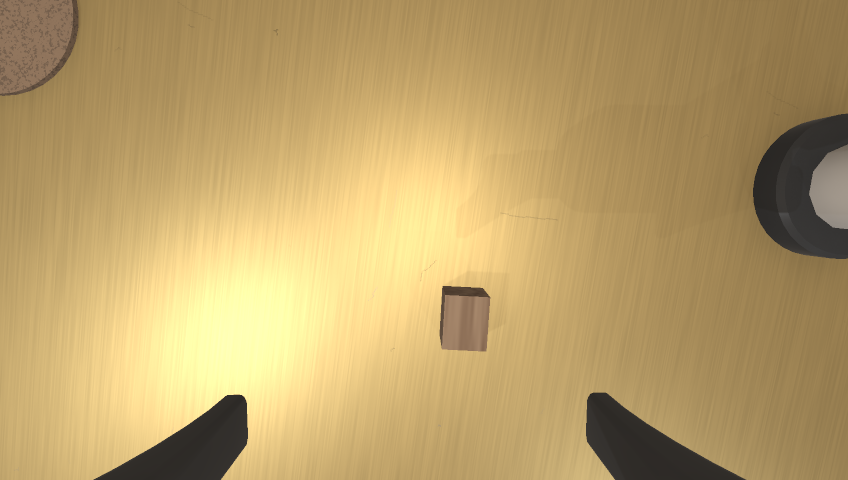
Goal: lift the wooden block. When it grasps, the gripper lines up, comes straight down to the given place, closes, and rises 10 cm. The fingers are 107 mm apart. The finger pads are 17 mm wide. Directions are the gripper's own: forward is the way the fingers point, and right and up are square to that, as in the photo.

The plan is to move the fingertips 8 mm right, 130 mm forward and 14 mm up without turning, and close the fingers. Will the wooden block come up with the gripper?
No

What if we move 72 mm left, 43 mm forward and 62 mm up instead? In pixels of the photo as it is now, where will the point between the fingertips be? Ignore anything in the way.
(240, 217)

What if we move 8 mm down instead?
(418, 442)

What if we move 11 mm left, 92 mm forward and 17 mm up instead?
(397, 299)

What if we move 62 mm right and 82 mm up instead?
(624, 155)

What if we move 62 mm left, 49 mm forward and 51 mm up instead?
(270, 242)

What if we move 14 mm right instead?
(460, 418)

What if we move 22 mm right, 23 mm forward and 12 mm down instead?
(477, 416)
